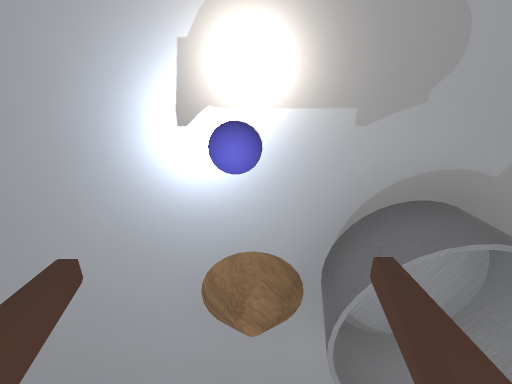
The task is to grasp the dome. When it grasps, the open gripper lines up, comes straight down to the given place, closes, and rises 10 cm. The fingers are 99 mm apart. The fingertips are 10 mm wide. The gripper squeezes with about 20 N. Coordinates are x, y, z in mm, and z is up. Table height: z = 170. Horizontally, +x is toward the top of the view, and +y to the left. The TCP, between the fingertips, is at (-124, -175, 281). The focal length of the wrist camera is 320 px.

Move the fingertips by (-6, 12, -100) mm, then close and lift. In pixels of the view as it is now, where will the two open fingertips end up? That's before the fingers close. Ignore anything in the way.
(141, 174) and (298, 173)

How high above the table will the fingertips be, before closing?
11 mm

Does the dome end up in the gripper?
No

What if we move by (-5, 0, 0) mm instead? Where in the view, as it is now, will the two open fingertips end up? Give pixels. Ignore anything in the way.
(84, 280) and (369, 278)

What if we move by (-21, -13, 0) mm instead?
(129, 314) and (398, 312)

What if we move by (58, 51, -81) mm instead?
(29, 66) and (230, 65)

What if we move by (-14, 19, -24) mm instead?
(70, 258) and (303, 257)

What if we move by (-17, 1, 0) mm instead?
(89, 305) and (362, 303)

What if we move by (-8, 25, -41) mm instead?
(74, 225) and (286, 224)

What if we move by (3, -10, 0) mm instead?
(108, 260) and (403, 258)
